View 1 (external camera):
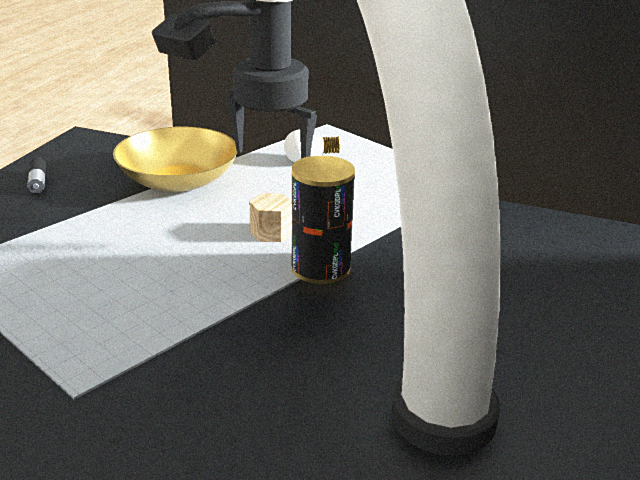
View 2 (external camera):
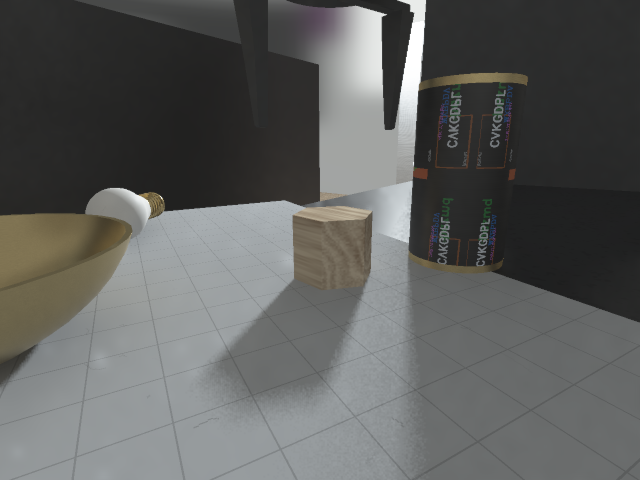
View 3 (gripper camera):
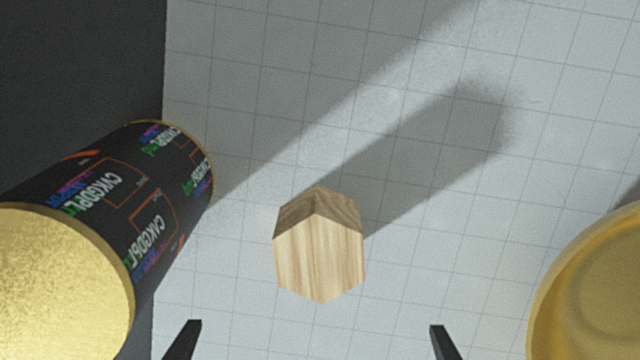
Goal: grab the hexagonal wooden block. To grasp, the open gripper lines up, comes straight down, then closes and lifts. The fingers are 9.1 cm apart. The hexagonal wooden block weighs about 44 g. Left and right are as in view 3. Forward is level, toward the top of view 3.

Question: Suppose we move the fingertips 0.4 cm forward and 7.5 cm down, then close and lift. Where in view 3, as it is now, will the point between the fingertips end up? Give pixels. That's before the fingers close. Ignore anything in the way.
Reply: [318, 232]

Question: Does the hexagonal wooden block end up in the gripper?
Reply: Yes
